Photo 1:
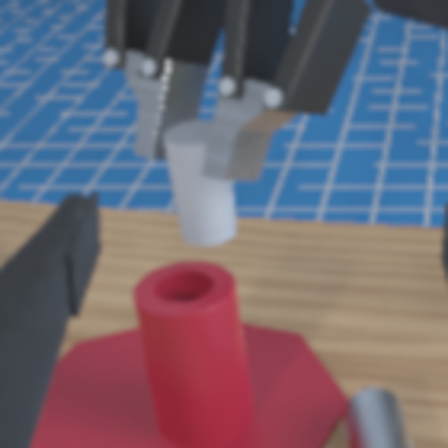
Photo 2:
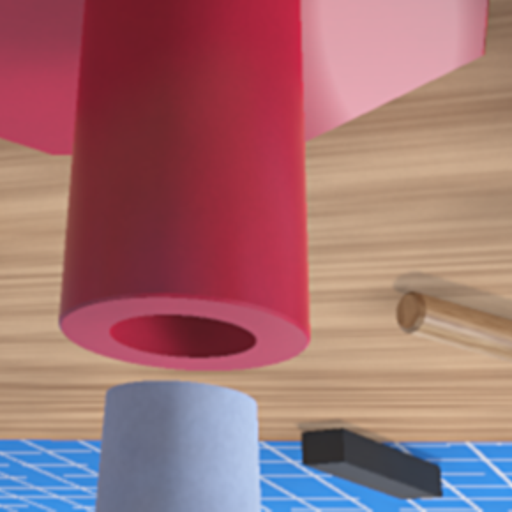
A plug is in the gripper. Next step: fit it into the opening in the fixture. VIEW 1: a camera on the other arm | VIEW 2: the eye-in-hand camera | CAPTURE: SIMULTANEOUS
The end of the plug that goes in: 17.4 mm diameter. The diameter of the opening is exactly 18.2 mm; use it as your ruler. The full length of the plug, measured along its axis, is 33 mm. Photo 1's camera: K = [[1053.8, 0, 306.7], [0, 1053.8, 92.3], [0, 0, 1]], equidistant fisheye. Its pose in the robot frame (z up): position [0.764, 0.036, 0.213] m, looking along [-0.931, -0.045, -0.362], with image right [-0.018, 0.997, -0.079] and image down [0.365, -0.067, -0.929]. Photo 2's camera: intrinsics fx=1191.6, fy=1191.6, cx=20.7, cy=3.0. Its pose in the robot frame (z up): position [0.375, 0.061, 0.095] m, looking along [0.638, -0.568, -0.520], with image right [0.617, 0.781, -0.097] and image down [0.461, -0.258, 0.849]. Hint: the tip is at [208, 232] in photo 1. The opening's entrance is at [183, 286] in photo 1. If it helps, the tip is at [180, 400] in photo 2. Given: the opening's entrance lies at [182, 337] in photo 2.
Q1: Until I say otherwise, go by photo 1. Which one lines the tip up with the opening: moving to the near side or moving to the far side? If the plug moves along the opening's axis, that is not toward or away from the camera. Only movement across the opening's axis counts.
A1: near side
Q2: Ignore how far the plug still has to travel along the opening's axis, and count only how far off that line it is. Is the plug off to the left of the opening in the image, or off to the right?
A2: It's off to the right.
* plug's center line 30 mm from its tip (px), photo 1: [196, 141]
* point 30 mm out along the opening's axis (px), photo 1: [169, 196]
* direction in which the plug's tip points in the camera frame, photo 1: [0.08, 0.93, 0.36]
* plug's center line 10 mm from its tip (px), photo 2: [177, 498]
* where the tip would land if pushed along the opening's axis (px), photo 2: [183, 300]
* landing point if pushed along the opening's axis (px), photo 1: [213, 264]
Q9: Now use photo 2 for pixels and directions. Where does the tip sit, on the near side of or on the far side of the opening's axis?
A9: near side
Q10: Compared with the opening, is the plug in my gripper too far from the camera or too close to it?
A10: It's too close to the camera.
